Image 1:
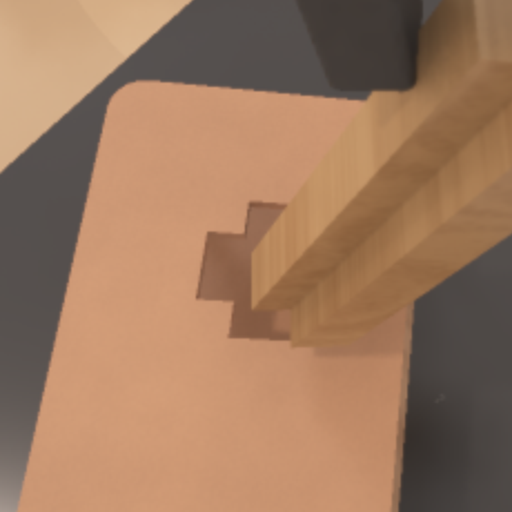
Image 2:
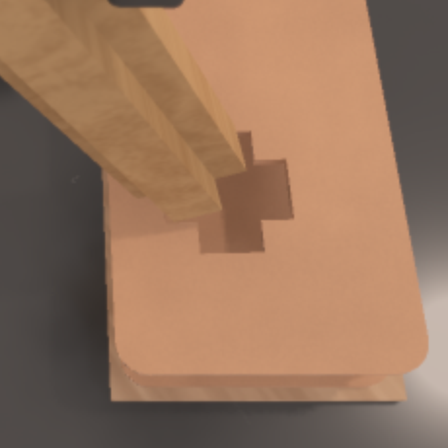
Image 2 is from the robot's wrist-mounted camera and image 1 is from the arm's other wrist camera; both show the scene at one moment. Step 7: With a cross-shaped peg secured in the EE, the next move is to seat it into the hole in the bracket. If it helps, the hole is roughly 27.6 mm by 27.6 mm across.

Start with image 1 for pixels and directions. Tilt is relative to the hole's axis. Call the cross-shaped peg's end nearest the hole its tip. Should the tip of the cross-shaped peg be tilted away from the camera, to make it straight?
No
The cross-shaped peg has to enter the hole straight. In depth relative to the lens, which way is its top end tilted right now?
Toward the lens
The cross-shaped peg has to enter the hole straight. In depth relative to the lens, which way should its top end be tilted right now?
Away from the lens
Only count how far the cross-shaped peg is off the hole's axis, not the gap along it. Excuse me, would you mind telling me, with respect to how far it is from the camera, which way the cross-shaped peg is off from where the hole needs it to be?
Too near the camera
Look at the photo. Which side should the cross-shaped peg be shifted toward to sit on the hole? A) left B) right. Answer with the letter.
A
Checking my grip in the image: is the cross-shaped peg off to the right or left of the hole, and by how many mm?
Right, 7.4 mm
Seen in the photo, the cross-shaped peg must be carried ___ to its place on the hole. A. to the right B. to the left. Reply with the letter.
B
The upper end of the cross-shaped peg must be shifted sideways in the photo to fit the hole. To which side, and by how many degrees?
Left, 15°
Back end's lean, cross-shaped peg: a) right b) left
a
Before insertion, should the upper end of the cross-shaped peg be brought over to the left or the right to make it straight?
left
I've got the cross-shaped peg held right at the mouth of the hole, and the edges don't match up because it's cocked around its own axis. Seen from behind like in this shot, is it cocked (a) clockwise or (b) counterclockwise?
b
